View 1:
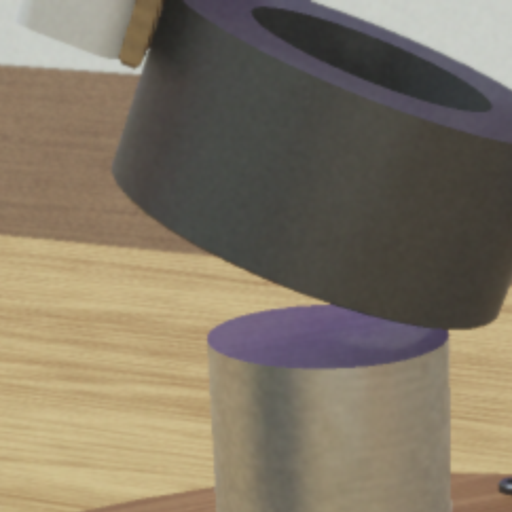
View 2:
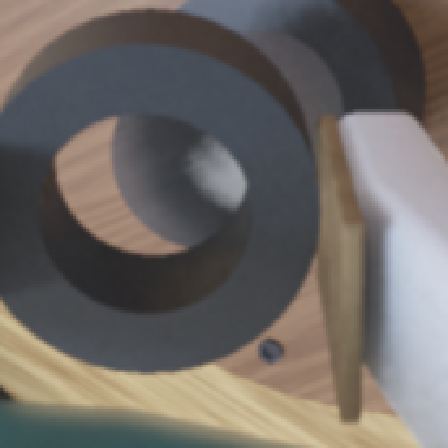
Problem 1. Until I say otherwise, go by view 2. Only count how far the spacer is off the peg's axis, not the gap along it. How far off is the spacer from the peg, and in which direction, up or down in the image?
2.4 mm up

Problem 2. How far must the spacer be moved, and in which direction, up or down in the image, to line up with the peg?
2.4 mm down

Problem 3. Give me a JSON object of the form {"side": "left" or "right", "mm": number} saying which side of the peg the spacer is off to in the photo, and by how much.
{"side": "left", "mm": 1.8}

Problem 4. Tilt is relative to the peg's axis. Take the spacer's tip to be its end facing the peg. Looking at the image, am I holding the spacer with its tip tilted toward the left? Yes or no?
Yes
